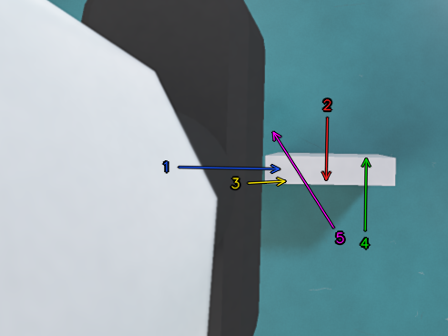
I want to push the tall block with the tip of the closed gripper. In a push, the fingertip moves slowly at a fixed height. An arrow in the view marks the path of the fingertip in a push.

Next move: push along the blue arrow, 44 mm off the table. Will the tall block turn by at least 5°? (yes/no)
no
